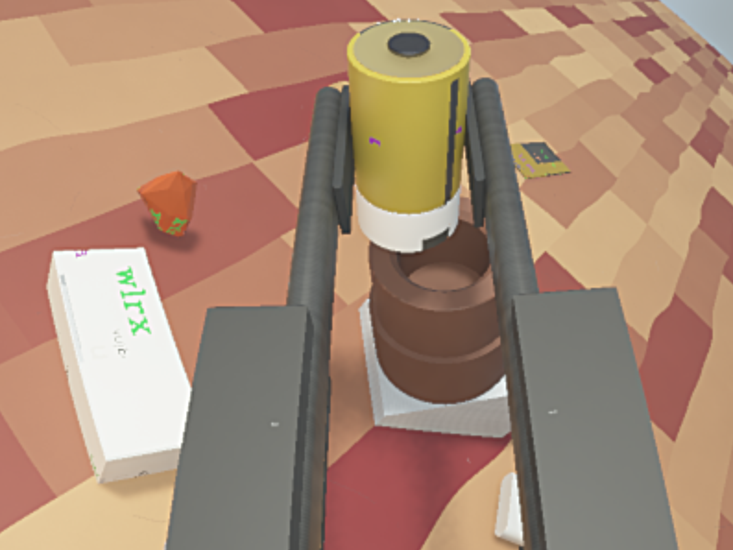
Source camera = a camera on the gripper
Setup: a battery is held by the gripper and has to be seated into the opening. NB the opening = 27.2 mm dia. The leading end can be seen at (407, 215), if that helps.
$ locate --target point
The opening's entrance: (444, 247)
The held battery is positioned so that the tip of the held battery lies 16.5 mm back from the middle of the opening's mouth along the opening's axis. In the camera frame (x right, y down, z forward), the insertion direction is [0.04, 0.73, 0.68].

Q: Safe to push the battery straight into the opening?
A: Not yet. Tilt the battery's tail end 3° left, pivoting on its leading end. Shift the battery 9.5 mm right and 2.7 mm away from the camera. Then slide it straight in.
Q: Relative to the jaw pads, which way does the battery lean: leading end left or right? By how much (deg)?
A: Left, 4°
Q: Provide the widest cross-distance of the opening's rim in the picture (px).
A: 97 px
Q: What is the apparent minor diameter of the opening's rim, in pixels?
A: 73 px
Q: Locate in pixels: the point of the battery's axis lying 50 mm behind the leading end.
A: (408, 47)
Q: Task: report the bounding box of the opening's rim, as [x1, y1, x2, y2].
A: [396, 212, 492, 286]
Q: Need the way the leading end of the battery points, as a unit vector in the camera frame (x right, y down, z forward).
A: [-0.01, 0.74, 0.68]
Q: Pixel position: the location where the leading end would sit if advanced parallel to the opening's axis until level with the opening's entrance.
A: (410, 256)
